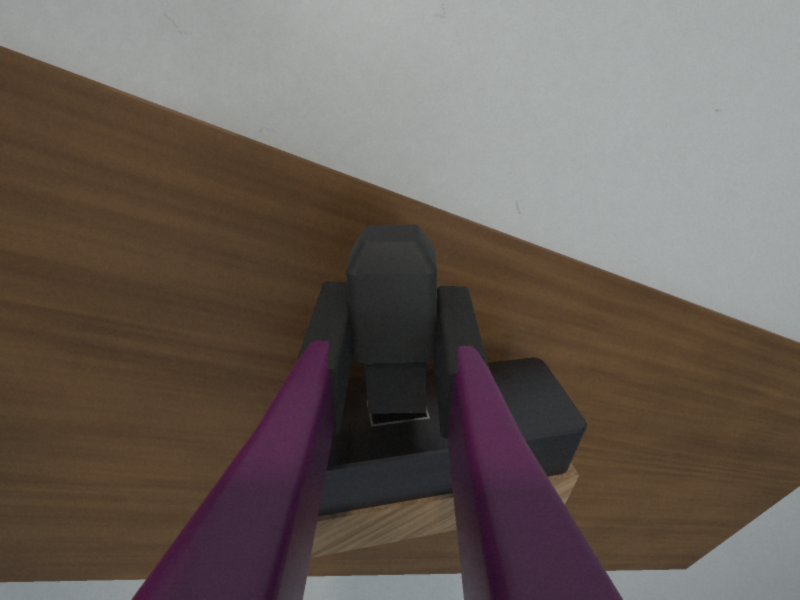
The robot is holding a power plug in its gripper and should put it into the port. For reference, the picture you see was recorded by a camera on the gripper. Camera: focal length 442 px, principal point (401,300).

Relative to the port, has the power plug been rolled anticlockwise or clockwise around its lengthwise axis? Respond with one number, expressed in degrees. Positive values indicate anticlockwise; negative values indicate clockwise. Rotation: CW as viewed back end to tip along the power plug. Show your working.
Across its tip, its midline runs from (370,396) to (424,396)
Matched to the port, that would run from (370,400) to (424,391)
So it's rolled about 13° clockwise
Answer: -13
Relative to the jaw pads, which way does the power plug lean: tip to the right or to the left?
right
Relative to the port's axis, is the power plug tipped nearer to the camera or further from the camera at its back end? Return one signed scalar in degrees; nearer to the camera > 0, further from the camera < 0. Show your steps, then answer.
Tip at (397,396)
30 mm back along its center line: (394,302)
If it were straight, that would be at (404,309)
The difference has a component of 6.4 px further from the camera
At about 2.39 px/mm, that's 6.4 / 2.39 = 2.7 mm
Its back end leans asin(2.7 / 30) = 5° that way, so its tip points nearer to the camera
Answer: -5
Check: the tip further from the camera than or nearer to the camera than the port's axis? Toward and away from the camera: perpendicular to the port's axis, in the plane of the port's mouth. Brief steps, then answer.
Tip at (397,396), port at (395,401)
Gap along the axis ≈ 6.9 mm
Pushed straight in, it lands at (396,413)
Its miss has a component of 11.1 px nearer to the camera
Scale that way ≈ 2.64 px/mm
Offset = 11.1 / 2.64 = 4.2 mm
Answer: nearer
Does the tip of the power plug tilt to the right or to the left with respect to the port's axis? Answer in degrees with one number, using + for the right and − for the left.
5
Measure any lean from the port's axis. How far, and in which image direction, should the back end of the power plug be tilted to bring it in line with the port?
5° to the right
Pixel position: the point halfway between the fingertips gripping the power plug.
(394,313)
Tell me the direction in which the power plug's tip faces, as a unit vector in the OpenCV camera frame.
[0.03, 0.87, 0.49]
